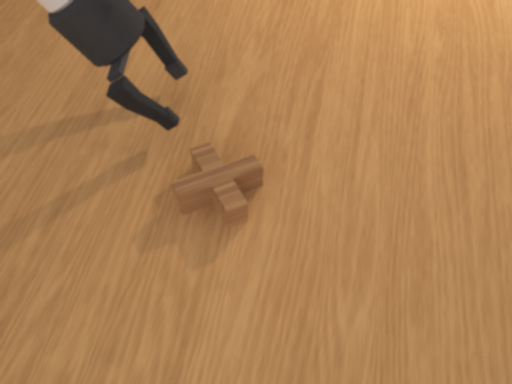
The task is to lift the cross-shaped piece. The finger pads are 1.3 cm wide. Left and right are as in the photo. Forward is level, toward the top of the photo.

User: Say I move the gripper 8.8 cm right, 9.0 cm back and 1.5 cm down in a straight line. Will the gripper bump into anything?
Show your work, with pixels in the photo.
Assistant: Path of the gripper's tip: [177, 98] to [268, 176]
Height above the table: 1.8 cm to 0.2 cm
After 3.9 cm, a finger hits the cross-shaped piece at [205, 150].
Answer: Yes.
